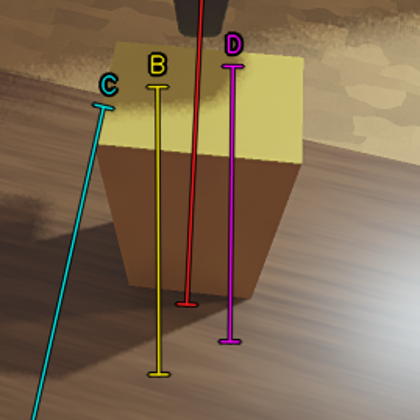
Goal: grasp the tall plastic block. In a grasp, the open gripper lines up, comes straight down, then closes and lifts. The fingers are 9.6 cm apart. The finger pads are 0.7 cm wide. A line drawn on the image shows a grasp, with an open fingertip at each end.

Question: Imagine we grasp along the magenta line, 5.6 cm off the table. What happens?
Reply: It's held firmly, and lifts cleanly.
